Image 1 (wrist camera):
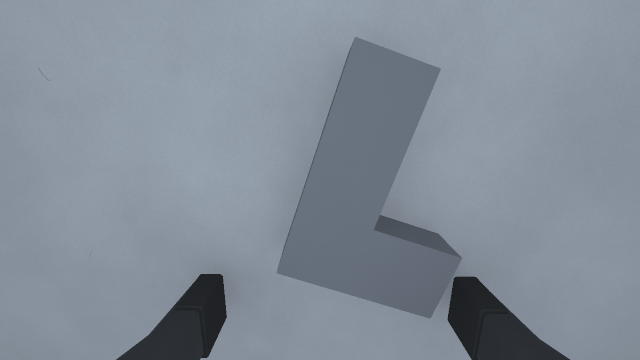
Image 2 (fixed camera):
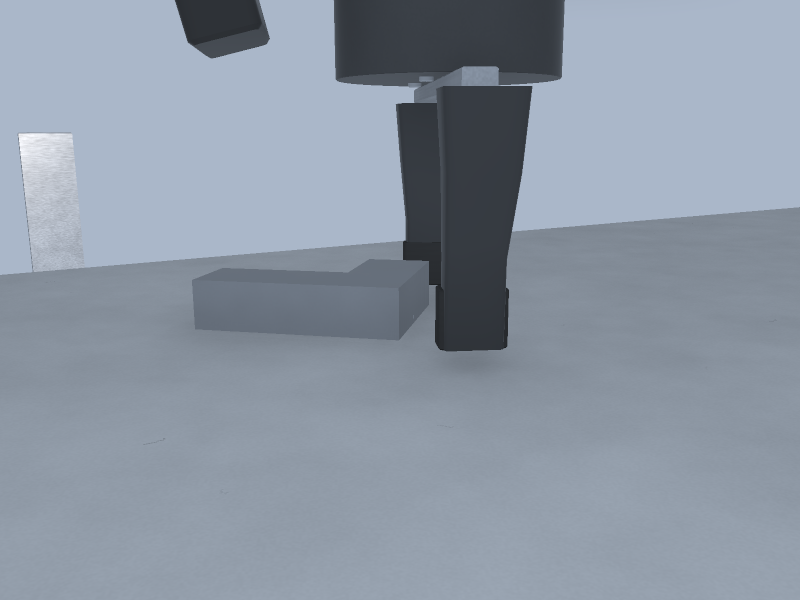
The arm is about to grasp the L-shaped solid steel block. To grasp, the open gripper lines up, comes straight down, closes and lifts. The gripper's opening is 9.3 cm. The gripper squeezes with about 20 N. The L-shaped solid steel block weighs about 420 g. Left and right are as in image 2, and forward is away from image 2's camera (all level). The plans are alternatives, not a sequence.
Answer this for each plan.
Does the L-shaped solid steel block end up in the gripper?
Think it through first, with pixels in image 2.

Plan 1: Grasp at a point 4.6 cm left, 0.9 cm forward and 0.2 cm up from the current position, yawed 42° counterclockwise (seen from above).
Open fingertips: [255, 283] and [416, 317]
Their height above the table: 0.8 cm
Way in: clear.
The fingers overlap it by 1.1 cm from their tips.
Width at the pads: 5.6 cm
Once gripped, the pads press on it about 20° from head-on.
Weight: about 420 g
Center of mass: [331, 298], 1.2 cm horizontally from the middle of where it's gripped
The pads can hold that.
Answer: Yes.

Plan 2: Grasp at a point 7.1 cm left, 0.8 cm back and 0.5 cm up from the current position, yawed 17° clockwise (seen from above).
Open fingertips: [199, 334] and [297, 279]
Their height above the table: 1.0 cm
Way in: clear.
The fingers overlap it by 0.9 cm from their tips.
Width at the pads: 2.7 cm
Once gripped, the pads press on it head-on.
Weight: about 420 g
Center of mass: [331, 298], 2.5 cm horizontally from the middle of where it's gripped
The pads can hold that.
Answer: Yes.

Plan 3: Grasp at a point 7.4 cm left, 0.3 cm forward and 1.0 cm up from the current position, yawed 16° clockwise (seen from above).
Open fingertips: [199, 311] and [291, 263]
Their height above the table: 1.5 cm
Way in: clear.
The fingers overlap it by 0.4 cm from their tips.
Width at the pads: 2.6 cm
Once gripped, the pads press on it head-on.
Weight: about 420 g
Center of mass: [331, 298], 3.1 cm horizontally from the middle of where it's gripped
The pads can hold that.
Answer: Yes.

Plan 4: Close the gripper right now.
Open fingertips: [429, 285] and [468, 341]
Their height above the table: 0.6 cm
Way in: clear.
The fingers overlap it by 1.3 cm from their tips.
They meet a corner or a slope.
That's too steep for friction to hold.
Answer: No.

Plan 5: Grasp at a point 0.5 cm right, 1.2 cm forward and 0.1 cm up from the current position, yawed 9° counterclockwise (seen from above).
Open fingertips: [425, 279] and [501, 329]
Their height above the table: 0.6 cm
Way in: clear.
The fingers overlap it by 1.3 cm from their tips.
They meet a corner or a slope.
That's too steep for friction to hold.
Answer: No.

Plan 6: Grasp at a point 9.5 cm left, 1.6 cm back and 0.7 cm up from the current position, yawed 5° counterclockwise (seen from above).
Open fingertips: [193, 277] and [169, 334]
Their height above the table: 1.3 cm
Way in: clear.
The fingers overlap it by 0.6 cm from their tips.
They only catch its edge, so the first finger pushes it aside.
Answer: No.

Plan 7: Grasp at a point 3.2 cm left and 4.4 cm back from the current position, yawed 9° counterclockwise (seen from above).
Open fingertips: [331, 307] and [388, 382]
Their height above the table: 0.6 cm
Way in: a finger hits the L-shaped solid steel block at [357, 274].
Answer: No.

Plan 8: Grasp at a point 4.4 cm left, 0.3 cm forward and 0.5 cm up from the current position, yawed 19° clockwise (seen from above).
Open fingertips: [285, 324] and [366, 274]
Their height above the table: 1.0 cm
Way in: clear.
The fingers overlap it by 0.8 cm from their tips.
Width at the pads: 5.7 cm
Once gripped, the pads press on it head-on.
Weight: about 420 g
Center of mass: [331, 298], 0.4 cm horizontally from the middle of where it's gripped
The pads can hold that.
Answer: Yes.
